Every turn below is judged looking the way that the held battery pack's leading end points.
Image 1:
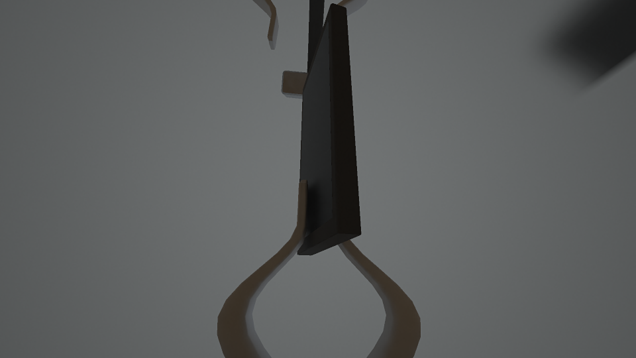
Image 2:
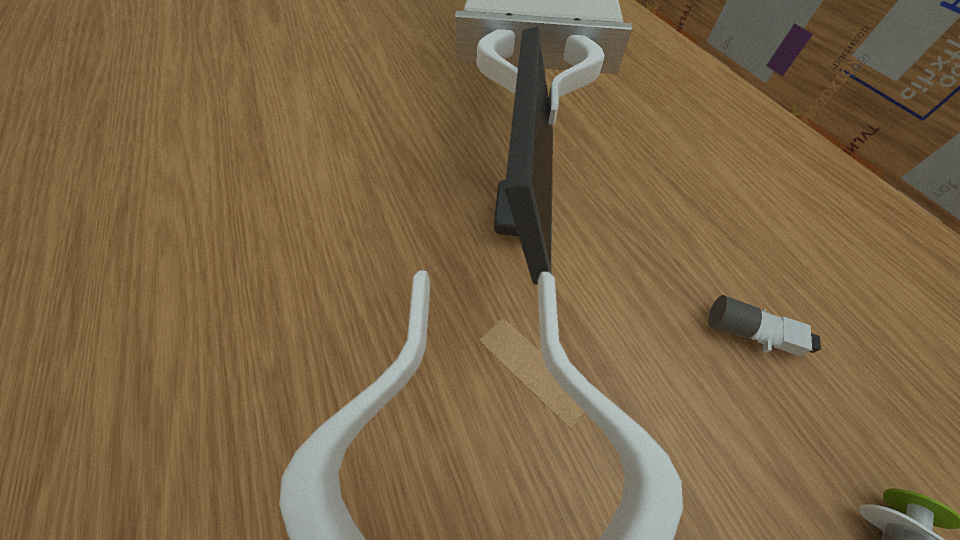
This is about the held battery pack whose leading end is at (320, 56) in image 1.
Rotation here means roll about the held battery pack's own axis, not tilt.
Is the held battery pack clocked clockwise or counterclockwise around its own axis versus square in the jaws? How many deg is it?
17° clockwise
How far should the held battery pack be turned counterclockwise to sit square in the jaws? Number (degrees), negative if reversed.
17
